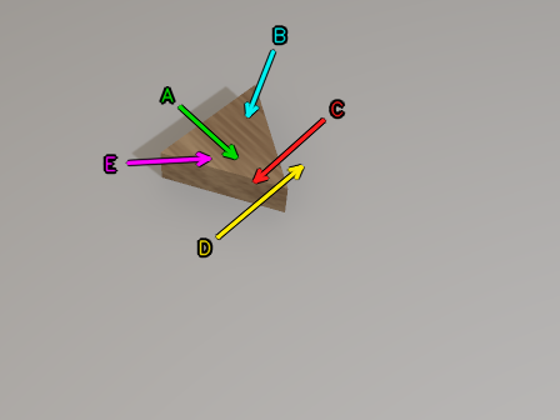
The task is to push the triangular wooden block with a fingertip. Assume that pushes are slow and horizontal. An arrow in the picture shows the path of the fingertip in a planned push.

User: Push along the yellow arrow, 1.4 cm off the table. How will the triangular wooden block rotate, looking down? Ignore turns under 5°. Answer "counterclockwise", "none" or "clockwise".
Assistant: counterclockwise
